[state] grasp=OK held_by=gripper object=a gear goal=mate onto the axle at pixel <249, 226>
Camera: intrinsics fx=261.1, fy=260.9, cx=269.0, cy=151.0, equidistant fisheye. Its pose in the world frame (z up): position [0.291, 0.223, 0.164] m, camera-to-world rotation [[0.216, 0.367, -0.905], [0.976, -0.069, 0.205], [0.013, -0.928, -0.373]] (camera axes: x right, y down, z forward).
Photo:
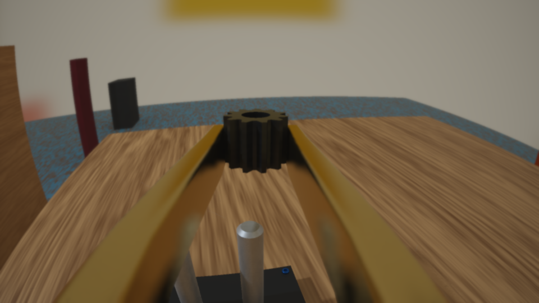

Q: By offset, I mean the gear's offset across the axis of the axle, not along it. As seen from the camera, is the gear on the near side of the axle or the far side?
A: far
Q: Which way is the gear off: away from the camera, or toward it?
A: away
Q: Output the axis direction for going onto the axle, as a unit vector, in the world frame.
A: [0.00, 0.00, -1.00]
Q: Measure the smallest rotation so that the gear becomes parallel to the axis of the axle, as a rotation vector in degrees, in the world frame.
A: [1, 1, 0]
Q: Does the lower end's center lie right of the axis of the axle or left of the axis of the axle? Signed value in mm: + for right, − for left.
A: 3.5
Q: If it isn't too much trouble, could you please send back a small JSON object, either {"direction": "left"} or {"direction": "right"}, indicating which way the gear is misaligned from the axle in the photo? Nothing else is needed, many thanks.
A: {"direction": "right"}
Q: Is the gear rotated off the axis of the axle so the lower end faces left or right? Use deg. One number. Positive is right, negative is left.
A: 0
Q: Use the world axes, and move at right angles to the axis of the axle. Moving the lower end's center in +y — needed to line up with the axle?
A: no
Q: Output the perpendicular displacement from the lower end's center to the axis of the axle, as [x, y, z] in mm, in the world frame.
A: [17.9, -6.3, 0.0]
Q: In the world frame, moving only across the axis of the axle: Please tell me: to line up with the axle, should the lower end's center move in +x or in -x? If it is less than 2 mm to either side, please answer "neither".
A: +x
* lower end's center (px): (255, 160)
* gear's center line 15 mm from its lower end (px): (255, 131)
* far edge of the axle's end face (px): (249, 220)
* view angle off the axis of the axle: 52°
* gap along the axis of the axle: 26.0 mm
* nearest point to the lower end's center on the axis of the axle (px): (248, 178)
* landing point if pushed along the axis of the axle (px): (256, 204)
